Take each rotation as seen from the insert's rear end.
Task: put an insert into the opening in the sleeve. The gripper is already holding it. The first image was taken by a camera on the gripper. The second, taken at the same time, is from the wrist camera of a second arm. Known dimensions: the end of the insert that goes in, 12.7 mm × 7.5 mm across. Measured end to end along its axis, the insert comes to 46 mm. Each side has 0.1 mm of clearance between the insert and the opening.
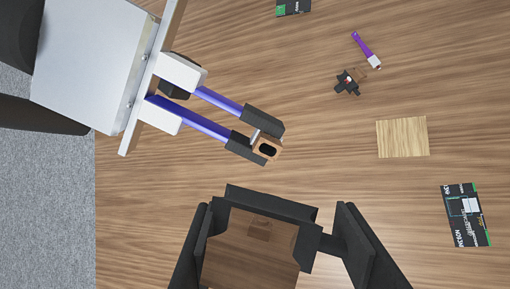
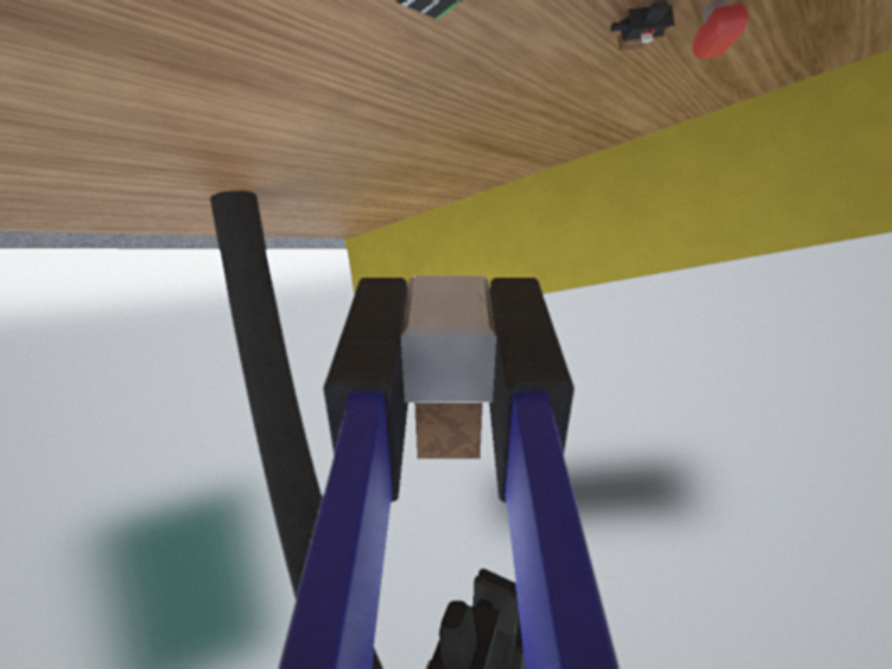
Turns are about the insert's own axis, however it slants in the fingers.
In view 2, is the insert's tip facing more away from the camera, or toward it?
Toward

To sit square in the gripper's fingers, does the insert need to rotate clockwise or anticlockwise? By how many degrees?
Anticlockwise, 12°
